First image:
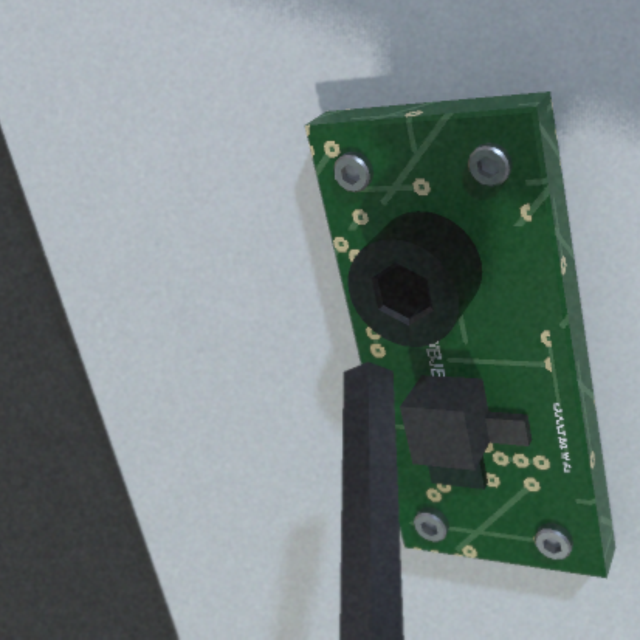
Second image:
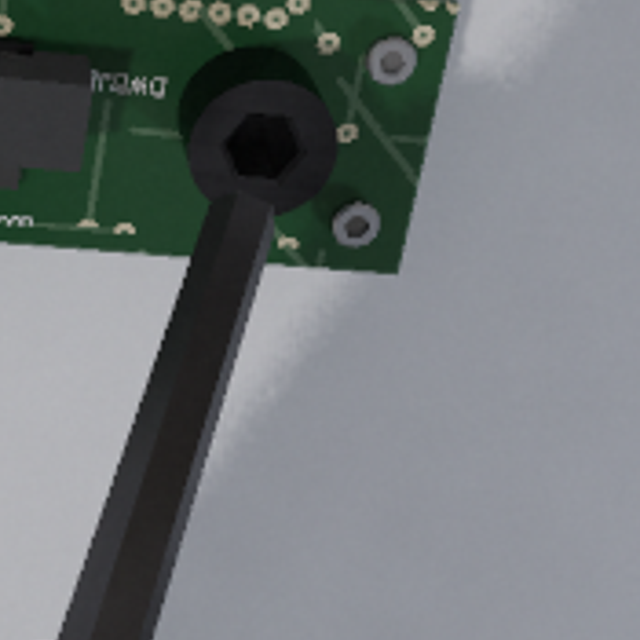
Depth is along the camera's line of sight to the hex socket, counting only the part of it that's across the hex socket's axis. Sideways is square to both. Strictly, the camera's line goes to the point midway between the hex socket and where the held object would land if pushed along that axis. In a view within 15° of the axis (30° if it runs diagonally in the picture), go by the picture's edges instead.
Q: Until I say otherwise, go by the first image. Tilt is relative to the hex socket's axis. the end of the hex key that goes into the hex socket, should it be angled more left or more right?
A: right
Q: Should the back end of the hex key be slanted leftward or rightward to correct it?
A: It should be slanted leftward.
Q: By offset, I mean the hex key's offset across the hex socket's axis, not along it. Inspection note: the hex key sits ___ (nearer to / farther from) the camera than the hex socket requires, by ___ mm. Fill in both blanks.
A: Farther from, 2.1 mm
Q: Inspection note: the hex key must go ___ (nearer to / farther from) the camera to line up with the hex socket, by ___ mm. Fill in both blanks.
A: Nearer to, 2.1 mm
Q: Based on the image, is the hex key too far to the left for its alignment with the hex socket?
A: No
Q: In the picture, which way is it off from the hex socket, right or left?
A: right
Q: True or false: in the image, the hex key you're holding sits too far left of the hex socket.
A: False
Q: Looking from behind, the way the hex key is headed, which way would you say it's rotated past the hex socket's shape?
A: Clockwise.
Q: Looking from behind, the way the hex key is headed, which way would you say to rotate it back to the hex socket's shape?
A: Counterclockwise.
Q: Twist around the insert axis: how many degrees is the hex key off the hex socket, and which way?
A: 15.2°, clockwise
